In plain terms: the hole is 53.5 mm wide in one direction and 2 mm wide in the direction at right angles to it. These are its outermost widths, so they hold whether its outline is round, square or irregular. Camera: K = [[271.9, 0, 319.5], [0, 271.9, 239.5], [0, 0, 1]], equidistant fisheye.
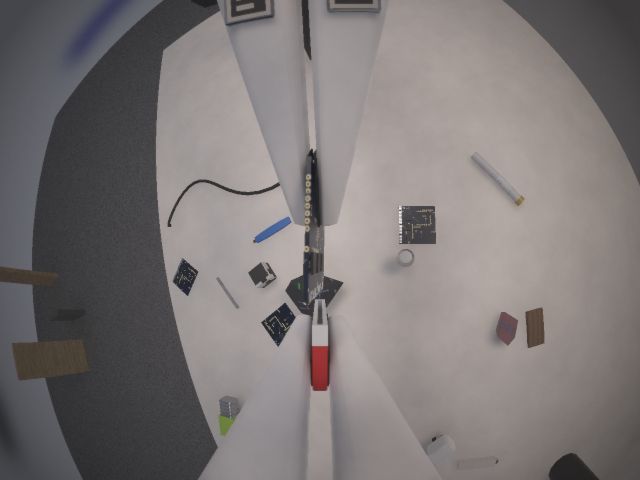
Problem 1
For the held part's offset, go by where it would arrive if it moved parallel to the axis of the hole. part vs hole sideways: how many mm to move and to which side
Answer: 2 mm, right
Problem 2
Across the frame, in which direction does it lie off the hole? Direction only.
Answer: left
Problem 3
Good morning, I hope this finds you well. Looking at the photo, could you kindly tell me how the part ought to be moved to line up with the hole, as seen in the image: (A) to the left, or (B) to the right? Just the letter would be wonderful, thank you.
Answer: B
